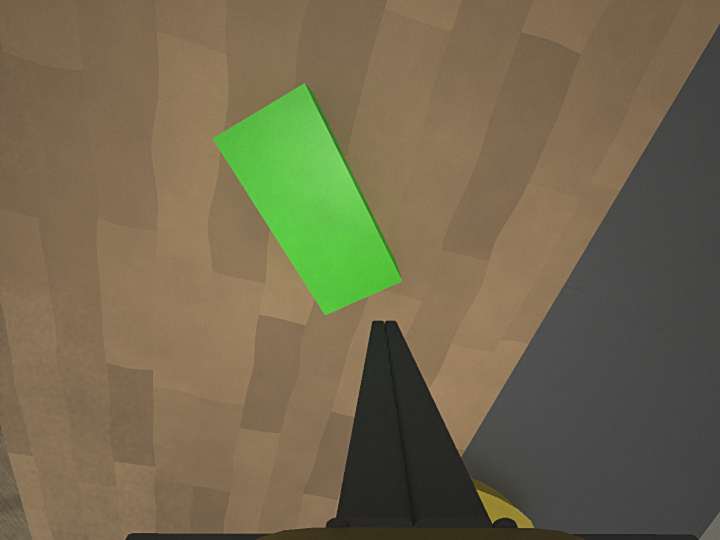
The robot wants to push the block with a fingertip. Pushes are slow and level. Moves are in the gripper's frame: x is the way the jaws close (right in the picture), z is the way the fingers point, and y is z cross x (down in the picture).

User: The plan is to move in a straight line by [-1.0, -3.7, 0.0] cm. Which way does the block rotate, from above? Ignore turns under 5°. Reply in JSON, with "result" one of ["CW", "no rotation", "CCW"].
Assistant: {"result": "CCW"}
